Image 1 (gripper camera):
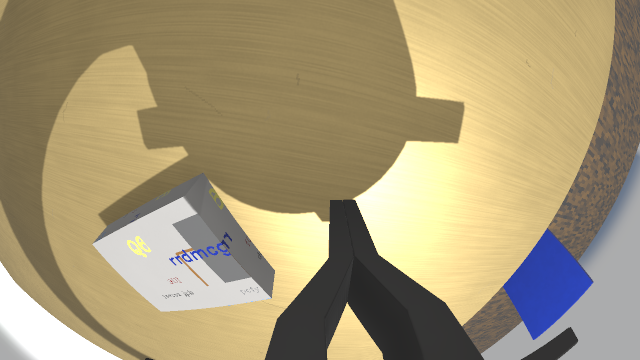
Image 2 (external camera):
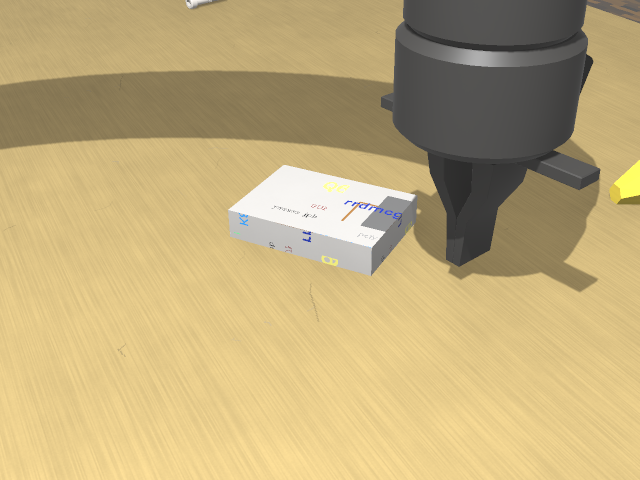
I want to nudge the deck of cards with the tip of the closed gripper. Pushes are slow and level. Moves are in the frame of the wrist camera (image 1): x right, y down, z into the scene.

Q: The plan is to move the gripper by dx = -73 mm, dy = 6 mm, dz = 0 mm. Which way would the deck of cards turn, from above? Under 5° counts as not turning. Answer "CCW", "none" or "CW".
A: CCW

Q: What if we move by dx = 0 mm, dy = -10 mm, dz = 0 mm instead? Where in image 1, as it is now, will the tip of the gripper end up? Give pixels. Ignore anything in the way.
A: (341, 197)

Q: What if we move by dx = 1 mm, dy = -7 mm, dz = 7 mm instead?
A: (342, 206)

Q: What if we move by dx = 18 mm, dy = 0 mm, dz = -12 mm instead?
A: (400, 231)

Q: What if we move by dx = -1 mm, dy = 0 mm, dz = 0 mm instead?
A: (336, 226)

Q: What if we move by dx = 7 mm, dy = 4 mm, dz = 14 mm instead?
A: (353, 229)
